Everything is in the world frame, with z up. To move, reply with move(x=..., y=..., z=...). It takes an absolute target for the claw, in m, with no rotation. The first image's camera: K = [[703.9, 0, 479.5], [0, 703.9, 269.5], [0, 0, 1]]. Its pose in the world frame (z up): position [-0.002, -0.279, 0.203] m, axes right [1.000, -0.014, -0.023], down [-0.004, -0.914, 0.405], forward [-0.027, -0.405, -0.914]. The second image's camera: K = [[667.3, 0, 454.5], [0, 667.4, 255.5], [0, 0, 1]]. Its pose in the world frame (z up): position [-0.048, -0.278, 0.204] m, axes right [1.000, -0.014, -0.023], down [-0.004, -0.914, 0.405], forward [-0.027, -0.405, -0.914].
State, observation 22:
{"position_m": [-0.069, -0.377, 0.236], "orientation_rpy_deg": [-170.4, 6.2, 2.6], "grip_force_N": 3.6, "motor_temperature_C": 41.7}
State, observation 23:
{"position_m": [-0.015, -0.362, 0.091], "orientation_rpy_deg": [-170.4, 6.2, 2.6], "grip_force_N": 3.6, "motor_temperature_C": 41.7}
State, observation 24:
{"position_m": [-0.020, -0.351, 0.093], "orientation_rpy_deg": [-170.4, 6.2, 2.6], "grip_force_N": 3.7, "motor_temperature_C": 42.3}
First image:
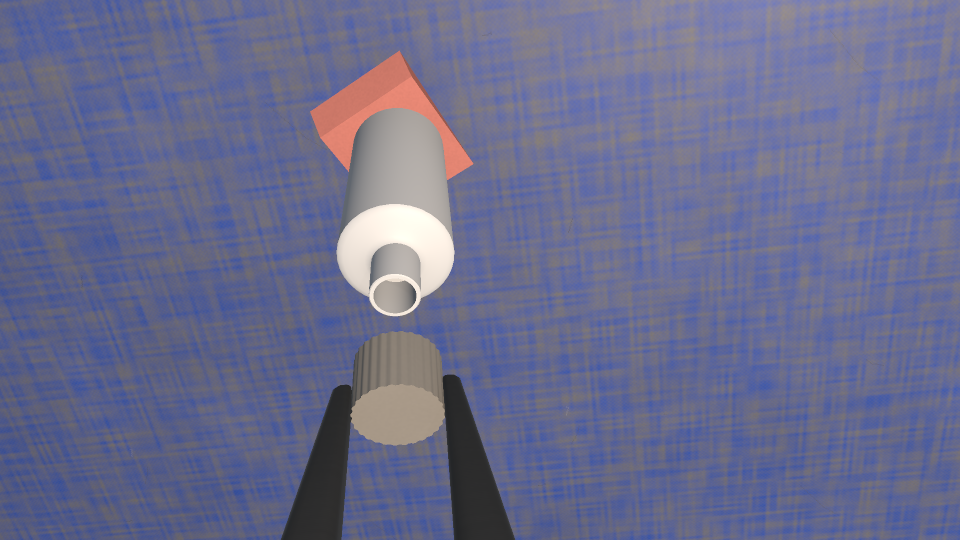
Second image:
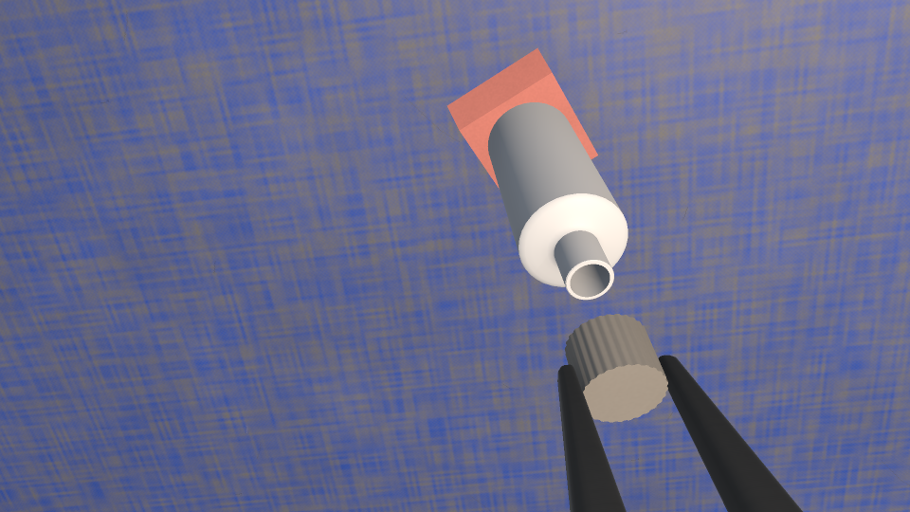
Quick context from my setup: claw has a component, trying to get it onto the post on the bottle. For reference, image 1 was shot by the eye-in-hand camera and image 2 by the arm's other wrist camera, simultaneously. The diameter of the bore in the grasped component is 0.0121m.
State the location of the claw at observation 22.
[-0.069, -0.377, 0.236]

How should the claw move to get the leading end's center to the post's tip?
move(x=-0.022, y=-0.343, z=0.081)
